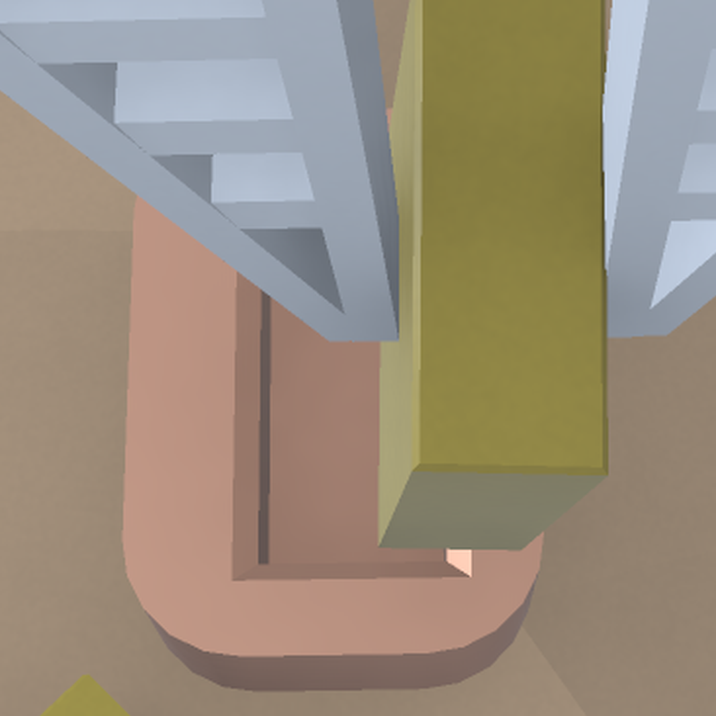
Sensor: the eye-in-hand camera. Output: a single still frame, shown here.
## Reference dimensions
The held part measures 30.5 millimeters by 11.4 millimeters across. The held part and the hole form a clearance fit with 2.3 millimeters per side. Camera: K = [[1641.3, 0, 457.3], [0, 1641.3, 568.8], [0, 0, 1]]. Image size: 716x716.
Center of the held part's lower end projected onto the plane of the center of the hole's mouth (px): [447, 406]
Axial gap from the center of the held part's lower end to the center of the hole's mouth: 9.5 mm
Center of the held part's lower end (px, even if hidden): [450, 362]
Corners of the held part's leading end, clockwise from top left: [386, 182], [515, 187], [515, 545], [383, 543]
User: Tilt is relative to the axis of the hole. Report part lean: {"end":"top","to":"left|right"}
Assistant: {"end":"top","to":"right"}
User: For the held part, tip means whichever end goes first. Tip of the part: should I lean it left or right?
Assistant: Right.
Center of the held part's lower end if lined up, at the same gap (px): [346, 315]
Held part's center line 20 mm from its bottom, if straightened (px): [457, 247]
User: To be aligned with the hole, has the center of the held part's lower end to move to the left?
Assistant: Yes
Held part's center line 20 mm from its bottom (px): [478, 294]
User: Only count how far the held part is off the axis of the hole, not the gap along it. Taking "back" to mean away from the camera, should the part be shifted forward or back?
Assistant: back
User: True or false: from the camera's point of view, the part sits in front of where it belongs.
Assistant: True
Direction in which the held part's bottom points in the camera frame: [-0.10, 0.11, 0.99]
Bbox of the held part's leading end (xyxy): [383, 182, 515, 545]
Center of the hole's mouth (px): [350, 362]
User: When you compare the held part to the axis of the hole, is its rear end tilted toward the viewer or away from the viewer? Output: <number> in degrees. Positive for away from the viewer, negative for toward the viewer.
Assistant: -10
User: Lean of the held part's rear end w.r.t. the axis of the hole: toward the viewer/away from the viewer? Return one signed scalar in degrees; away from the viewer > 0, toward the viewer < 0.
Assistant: -10
